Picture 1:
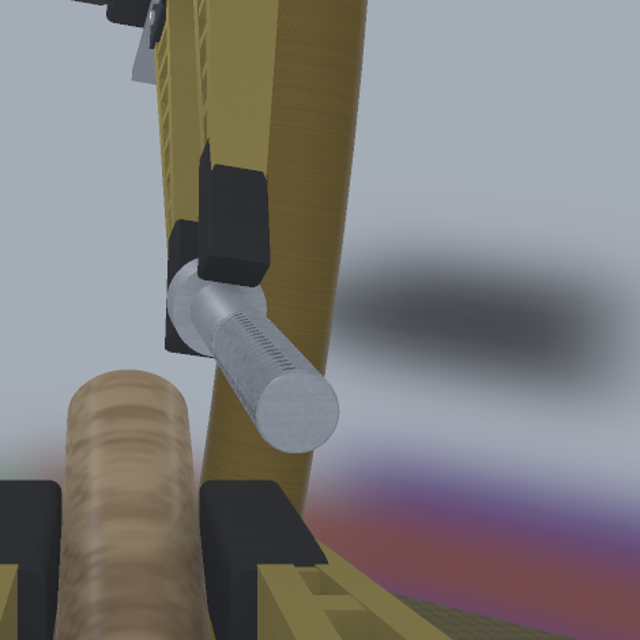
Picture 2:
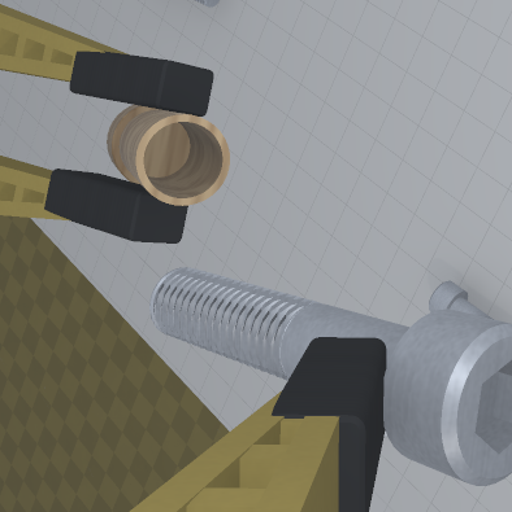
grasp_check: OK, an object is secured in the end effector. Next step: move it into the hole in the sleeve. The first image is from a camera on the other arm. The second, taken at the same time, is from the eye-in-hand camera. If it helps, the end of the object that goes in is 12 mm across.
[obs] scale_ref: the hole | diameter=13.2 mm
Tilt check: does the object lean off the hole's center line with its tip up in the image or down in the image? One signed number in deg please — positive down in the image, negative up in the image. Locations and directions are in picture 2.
-1

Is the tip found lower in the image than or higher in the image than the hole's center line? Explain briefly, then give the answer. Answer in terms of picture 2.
Tip at (180, 301), hole at (183, 160)
Gap along the axis ≈ 4.3 mm
Pushed straight in, it lands at (177, 296)
Its miss has a component of 135.6 px down in the image
Scale that way ≈ 5.78 px/mm
Offset = 135.6 / 5.78 = 23.5 mm
Answer: lower

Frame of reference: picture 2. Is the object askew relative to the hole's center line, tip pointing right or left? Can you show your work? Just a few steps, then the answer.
Tip at (180, 301)
50 mm back along its center line: (377, 365)
If it were straight, that would be at (231, 386)
The difference has a component of 154.3 px right
At about 7.86 px/mm, that's 154.3 / 7.86 = 19.6 mm
Its rear end leans asin(19.6 / 50) = 23° that way, so its tip points left
Answer: left

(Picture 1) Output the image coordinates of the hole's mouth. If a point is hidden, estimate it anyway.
(127, 416)

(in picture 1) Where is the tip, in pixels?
(298, 414)

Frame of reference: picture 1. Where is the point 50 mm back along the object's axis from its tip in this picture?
(230, 324)

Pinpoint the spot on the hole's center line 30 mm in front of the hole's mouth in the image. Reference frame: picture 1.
(124, 285)

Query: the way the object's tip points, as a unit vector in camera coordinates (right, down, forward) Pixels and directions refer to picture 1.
[0.07, 0.15, -0.99]

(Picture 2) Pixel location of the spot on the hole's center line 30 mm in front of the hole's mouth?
(210, 174)

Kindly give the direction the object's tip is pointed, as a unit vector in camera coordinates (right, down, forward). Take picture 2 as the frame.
[-0.71, -0.04, 0.70]

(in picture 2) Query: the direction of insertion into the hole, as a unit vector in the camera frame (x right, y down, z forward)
[-0.38, -0.03, 0.93]

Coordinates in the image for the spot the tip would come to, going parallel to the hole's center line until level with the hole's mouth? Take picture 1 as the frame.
(303, 436)

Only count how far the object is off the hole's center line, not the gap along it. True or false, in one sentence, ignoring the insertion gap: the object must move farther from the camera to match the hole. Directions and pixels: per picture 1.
False, it must not move farther from the camera.

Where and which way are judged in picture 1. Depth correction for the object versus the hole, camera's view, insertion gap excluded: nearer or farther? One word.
nearer
